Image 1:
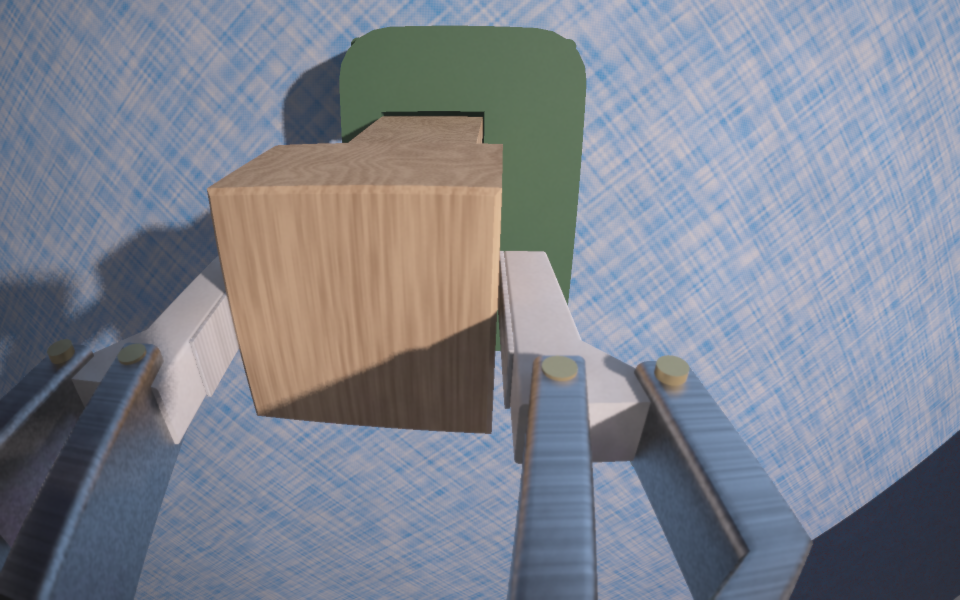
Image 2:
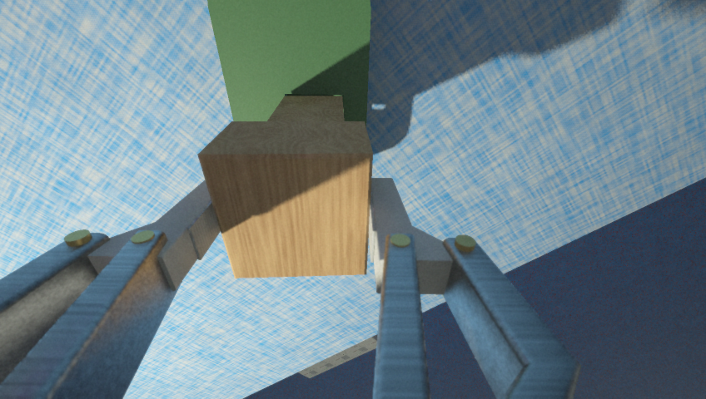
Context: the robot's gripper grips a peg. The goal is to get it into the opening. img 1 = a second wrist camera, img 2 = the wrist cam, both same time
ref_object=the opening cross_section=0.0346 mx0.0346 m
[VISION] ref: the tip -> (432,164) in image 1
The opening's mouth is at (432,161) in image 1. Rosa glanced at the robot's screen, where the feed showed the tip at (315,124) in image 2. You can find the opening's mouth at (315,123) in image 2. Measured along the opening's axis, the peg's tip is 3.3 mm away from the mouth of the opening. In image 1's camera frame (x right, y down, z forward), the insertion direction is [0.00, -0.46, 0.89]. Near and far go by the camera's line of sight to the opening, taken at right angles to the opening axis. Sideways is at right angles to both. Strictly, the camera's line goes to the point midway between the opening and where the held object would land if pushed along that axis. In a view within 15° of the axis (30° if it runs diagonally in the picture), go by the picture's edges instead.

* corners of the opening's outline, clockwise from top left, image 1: (381,111), (484,111), (482,209), (384,208)
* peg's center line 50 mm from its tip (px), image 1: (406,214)
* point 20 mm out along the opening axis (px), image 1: (428,175)
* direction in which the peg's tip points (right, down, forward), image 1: [0.06, -0.48, 0.87]
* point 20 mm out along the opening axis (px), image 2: (311,135)
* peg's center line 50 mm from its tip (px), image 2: (308,157)
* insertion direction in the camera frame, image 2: [0.00, -0.56, 0.83]
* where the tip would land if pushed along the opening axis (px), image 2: (315,122)
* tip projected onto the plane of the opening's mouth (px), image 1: (432,162)
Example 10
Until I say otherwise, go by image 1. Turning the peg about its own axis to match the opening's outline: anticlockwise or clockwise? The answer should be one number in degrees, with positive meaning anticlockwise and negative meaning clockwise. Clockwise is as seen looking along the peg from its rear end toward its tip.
0
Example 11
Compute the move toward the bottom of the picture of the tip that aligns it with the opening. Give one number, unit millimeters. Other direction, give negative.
-0.5
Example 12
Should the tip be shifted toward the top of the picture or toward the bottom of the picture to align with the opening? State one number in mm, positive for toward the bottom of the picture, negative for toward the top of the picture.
-0.5
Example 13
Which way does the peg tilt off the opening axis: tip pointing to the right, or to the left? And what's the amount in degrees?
right, 3°
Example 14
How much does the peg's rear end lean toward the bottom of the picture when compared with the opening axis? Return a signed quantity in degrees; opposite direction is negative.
1
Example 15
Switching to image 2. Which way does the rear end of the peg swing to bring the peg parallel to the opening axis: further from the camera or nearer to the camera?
further
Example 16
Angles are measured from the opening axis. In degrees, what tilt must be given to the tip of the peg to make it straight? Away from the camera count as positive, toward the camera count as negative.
-2°
